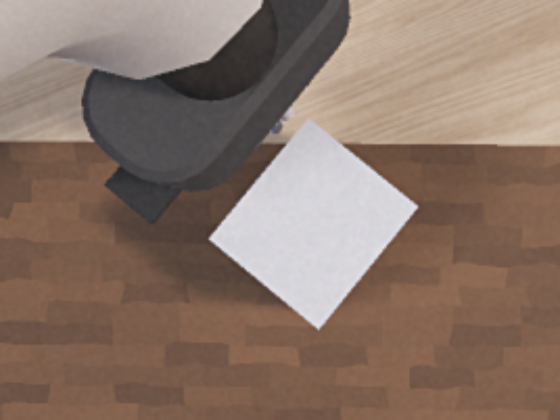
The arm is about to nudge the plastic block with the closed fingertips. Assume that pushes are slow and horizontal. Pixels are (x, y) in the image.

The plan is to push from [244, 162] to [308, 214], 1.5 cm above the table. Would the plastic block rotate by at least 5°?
No.
